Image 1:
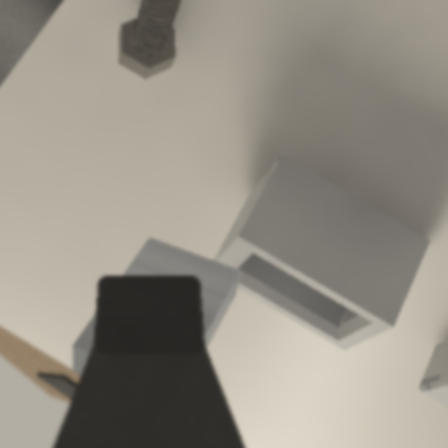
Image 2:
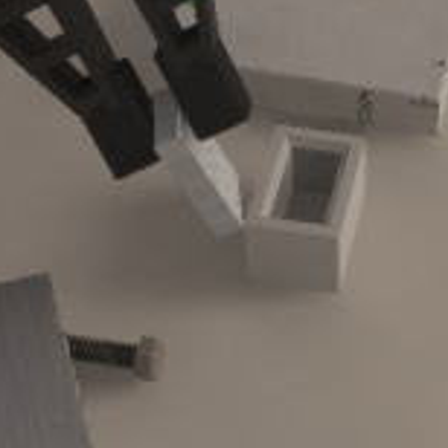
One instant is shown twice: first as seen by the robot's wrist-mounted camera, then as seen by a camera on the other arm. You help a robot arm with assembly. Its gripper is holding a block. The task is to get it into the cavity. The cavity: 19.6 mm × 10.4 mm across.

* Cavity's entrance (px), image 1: (294,297)
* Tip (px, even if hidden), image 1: (193,264)
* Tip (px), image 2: (228,207)
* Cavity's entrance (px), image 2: (306,179)
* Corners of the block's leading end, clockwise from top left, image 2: (216,186), (236,178), (241,228), (220,237)
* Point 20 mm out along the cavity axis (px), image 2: (304,101)
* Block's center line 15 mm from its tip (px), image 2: (190,150)
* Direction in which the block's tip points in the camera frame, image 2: [0.35, 0.54, 0.76]
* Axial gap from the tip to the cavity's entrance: 8.2 mm
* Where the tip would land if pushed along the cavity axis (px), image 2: (231,237)
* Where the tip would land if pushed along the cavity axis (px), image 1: (218,219)

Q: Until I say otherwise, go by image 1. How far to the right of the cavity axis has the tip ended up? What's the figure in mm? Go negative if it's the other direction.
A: -16.0

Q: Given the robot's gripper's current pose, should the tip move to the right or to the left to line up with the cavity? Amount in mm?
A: 16.0 mm right

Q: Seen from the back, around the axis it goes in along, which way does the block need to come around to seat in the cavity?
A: Clockwise

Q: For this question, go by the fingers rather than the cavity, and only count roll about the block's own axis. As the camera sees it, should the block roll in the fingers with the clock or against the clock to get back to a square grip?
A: against the clock

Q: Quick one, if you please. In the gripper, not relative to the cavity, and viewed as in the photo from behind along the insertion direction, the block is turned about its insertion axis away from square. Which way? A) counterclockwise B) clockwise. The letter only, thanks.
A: B

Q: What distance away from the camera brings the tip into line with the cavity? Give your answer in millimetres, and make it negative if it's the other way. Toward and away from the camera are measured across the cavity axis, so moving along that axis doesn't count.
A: 12.8

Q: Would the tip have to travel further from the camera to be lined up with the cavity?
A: Yes

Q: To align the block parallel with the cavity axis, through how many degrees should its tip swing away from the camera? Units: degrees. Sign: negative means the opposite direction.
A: -22

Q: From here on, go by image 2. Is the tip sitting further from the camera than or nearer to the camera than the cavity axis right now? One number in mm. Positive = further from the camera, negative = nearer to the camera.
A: -14.2

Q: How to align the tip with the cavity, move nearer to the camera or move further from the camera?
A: Further
